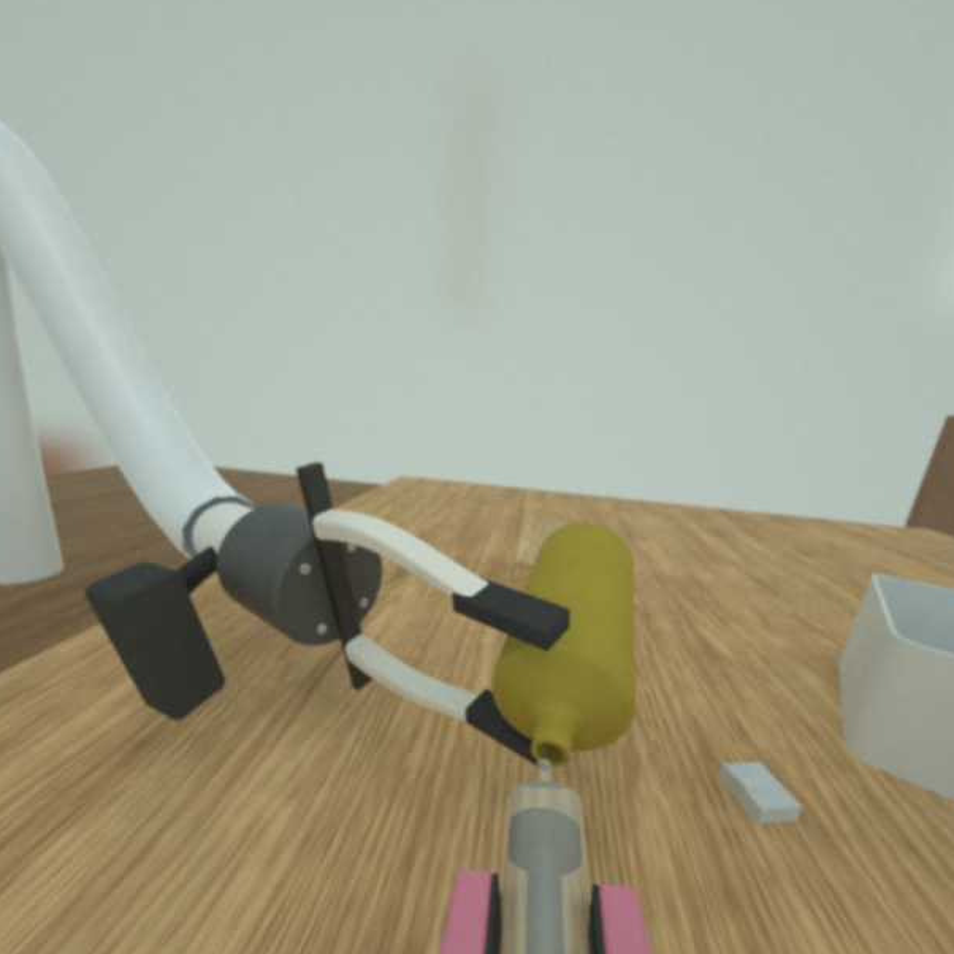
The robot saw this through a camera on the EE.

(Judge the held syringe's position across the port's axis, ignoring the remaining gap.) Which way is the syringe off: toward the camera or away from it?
Toward the camera, 2.0 mm.

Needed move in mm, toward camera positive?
-2.0 mm

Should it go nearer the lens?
No

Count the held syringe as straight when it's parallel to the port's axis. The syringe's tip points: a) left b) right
a

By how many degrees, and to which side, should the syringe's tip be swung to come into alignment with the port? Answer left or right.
9.7 degrees, right

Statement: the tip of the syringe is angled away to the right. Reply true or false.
false

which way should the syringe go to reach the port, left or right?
right

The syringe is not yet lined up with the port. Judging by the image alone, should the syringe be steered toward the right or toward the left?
Toward the right

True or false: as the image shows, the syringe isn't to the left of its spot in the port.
False
